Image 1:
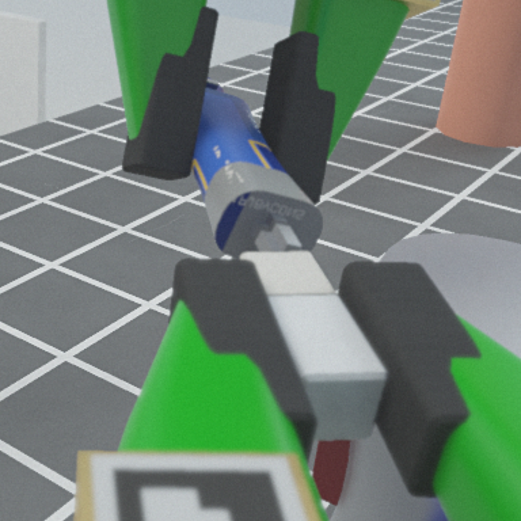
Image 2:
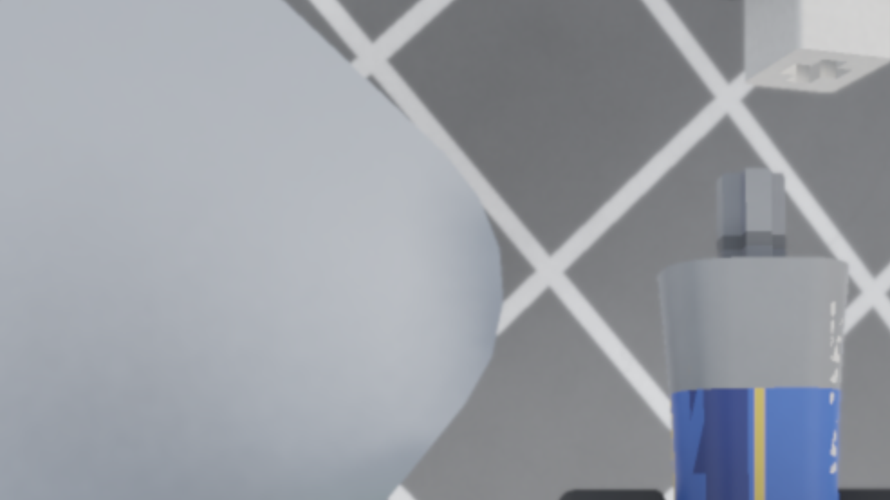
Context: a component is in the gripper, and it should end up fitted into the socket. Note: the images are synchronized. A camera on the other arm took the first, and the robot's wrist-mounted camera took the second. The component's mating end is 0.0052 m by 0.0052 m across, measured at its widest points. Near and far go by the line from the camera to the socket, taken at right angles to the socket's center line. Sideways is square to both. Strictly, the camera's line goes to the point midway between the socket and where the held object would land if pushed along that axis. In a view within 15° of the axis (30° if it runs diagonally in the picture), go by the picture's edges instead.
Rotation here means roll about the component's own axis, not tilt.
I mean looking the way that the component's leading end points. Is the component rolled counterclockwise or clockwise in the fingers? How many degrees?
3° counterclockwise
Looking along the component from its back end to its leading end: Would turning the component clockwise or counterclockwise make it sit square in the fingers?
Clockwise
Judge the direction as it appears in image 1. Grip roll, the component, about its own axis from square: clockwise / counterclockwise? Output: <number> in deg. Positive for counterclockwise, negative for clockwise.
-3
